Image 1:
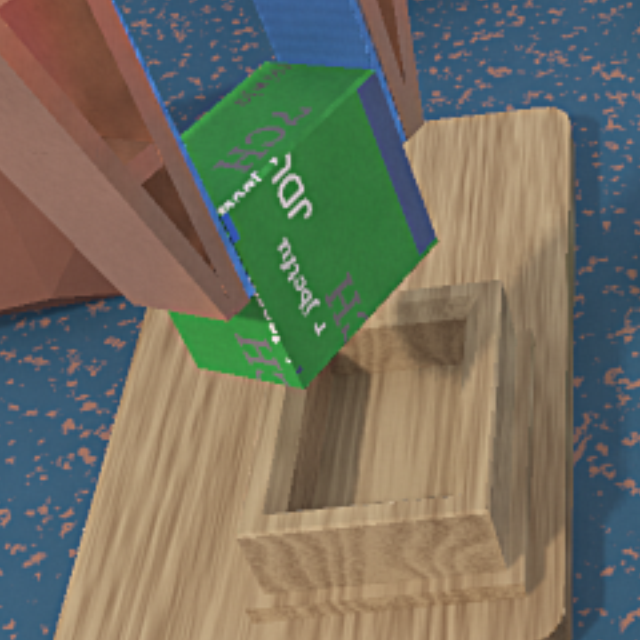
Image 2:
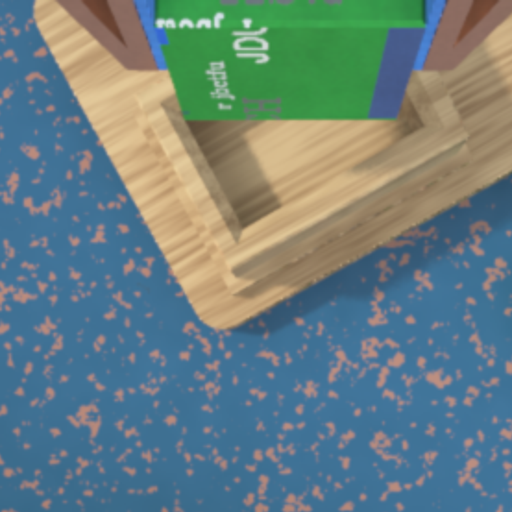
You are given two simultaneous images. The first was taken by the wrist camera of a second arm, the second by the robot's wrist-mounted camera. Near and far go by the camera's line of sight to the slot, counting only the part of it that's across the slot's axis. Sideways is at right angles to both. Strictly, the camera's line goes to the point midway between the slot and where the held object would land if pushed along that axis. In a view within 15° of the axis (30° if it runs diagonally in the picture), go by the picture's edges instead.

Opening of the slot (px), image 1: (376, 398)
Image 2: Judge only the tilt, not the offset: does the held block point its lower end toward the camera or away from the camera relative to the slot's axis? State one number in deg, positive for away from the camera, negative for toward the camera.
-7
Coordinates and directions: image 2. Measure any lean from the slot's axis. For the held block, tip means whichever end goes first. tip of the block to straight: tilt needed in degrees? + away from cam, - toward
+7°
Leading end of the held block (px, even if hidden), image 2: (290, 61)
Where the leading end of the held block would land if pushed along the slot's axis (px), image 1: (356, 401)
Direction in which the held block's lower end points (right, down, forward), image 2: [0.00, 0.00, 1.00]
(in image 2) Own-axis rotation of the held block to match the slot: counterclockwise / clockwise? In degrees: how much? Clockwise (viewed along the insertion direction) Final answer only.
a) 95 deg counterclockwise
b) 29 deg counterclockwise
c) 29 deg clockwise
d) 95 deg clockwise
b
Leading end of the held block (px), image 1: (322, 306)
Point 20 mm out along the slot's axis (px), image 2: (300, 63)
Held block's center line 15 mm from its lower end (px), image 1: (271, 193)
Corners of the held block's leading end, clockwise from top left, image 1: (337, 233), (434, 246), (304, 389), (205, 369)
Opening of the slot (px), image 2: (301, 114)
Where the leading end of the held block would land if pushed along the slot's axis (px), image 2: (292, 100)
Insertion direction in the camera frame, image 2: [0.02, -0.12, 0.99]
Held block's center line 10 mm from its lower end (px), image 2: (290, 17)
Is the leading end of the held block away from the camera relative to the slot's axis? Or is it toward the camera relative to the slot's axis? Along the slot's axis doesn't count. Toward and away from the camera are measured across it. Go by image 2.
Away
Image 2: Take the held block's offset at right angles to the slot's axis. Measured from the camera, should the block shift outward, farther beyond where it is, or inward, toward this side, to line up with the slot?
Inward
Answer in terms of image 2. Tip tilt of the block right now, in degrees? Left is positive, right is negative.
+2°
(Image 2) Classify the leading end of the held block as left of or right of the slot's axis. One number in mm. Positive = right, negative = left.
-1.3
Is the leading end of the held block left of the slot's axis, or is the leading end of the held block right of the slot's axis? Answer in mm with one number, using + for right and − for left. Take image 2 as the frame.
-1.3
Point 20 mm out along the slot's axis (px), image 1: (331, 268)
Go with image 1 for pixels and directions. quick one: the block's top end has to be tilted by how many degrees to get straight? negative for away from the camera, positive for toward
+6°
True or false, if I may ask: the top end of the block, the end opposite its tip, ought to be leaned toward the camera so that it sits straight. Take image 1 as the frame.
True
